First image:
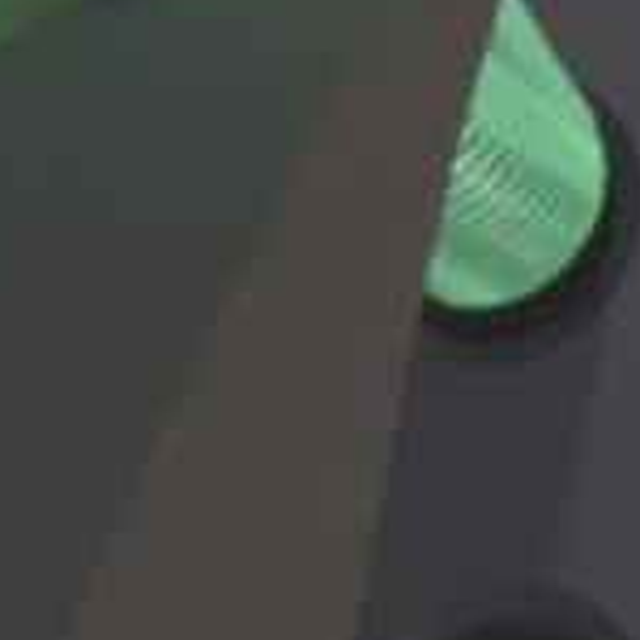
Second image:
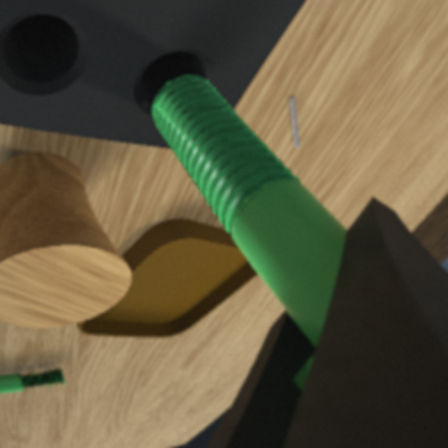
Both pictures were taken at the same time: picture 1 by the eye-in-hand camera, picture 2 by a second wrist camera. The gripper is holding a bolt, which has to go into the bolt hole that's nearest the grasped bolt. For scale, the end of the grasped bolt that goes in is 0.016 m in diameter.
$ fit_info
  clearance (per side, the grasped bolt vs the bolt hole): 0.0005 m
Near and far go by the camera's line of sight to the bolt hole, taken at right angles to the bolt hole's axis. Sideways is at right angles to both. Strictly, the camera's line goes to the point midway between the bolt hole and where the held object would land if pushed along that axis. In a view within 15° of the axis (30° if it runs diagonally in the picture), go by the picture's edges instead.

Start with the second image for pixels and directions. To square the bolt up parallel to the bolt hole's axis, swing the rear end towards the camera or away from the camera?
Away
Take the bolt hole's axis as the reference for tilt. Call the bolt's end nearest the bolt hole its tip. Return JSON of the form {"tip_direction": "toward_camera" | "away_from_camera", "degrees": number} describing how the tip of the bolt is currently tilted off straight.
{"tip_direction": "away_from_camera", "degrees": 6.5}
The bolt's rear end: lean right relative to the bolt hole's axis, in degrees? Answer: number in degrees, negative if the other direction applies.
7.6
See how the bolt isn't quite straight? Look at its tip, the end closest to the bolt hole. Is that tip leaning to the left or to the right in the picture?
Left
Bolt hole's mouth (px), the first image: (501, 211)
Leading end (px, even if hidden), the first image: (495, 189)
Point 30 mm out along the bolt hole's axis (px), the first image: (474, 77)
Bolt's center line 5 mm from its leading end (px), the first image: (477, 170)
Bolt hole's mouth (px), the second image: (175, 85)
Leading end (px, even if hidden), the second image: (183, 104)
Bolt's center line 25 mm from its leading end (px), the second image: (233, 169)
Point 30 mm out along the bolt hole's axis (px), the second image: (219, 177)
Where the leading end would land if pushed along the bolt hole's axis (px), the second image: (174, 85)
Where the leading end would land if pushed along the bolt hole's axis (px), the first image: (500, 217)
